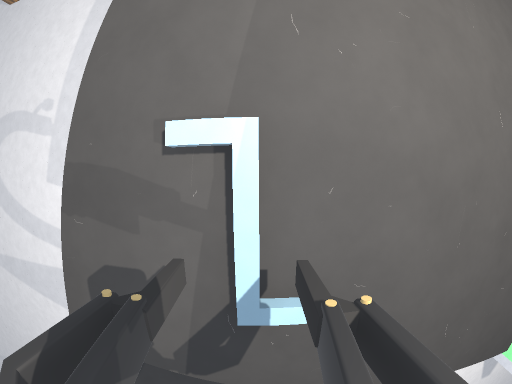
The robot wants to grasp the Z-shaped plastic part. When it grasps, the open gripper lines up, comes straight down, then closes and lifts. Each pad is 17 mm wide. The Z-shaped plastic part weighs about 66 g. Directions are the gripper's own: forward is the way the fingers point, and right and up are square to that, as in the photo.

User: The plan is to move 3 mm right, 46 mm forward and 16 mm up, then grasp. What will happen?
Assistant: It's held firmly, and lifts cleanly.

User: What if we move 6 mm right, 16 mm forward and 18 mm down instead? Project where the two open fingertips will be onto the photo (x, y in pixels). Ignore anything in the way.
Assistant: [202, 286] and [299, 287]

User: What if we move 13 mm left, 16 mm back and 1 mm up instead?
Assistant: [155, 280] and [275, 285]

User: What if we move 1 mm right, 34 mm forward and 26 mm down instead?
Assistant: [201, 283] and [287, 284]

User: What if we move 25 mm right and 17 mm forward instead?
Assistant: [228, 262] and [328, 260]

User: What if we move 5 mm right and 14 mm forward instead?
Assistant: [198, 263] and [299, 263]

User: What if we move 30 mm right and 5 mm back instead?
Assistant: [232, 277] and [345, 274]

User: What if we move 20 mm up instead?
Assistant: [182, 240] and [297, 241]
